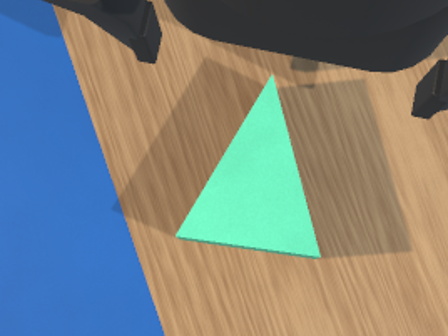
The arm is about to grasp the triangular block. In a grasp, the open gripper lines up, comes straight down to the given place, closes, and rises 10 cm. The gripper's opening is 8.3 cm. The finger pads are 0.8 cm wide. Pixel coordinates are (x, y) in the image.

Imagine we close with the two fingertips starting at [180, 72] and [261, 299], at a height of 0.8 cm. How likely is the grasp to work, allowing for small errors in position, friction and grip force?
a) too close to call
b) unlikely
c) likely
a
